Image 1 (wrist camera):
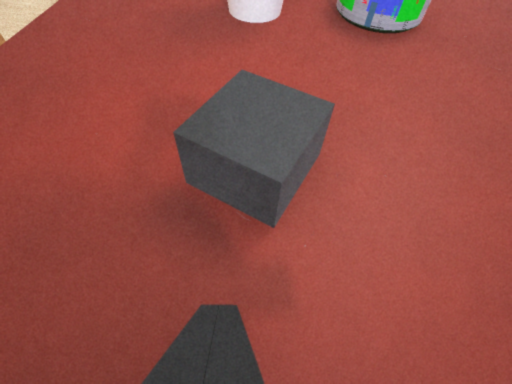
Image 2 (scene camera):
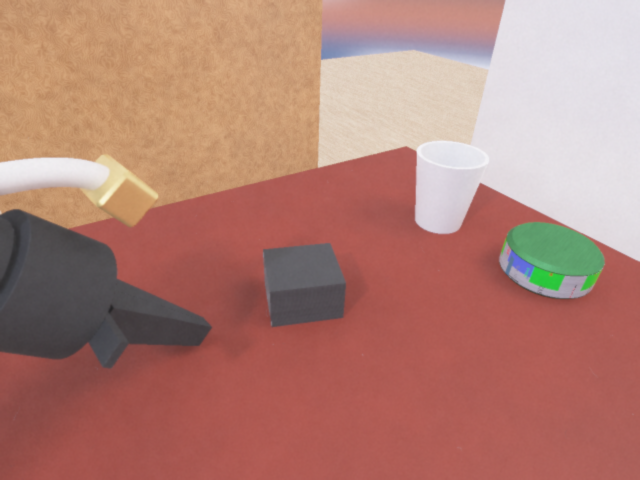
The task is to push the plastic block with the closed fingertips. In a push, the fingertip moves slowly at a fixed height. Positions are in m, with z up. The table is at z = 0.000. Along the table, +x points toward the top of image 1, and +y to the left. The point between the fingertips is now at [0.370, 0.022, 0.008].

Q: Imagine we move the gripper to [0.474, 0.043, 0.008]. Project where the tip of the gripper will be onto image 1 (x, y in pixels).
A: [196, 139]

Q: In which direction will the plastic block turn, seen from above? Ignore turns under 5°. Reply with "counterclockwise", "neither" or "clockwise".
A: clockwise
